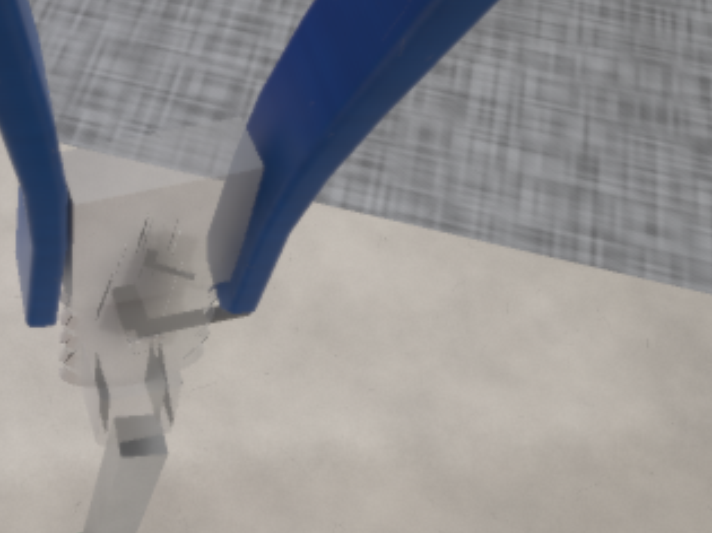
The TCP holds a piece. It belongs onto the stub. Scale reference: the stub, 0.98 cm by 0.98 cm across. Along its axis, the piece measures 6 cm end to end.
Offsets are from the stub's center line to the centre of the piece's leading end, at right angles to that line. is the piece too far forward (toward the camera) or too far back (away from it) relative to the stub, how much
too far back, 2 mm
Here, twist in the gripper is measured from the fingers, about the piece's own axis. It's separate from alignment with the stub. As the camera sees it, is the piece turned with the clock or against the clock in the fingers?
against
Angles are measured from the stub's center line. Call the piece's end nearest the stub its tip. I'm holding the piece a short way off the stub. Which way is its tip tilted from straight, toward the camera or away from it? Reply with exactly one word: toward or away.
away
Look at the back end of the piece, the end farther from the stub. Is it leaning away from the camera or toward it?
Toward it
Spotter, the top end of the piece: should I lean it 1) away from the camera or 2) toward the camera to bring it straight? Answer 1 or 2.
1
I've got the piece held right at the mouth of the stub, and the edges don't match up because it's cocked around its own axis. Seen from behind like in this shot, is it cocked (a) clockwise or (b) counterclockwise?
b
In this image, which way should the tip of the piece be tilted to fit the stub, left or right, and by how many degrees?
Left, 5 degrees
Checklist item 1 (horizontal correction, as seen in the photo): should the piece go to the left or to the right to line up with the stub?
Right
